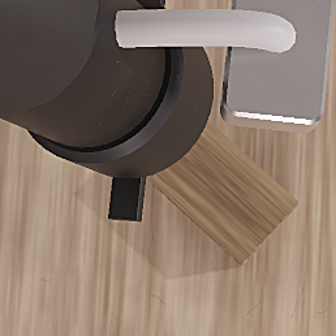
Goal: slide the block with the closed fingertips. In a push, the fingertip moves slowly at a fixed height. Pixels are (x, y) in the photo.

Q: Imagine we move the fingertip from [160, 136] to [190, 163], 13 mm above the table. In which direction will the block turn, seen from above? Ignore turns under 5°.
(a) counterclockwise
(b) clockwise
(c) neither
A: c
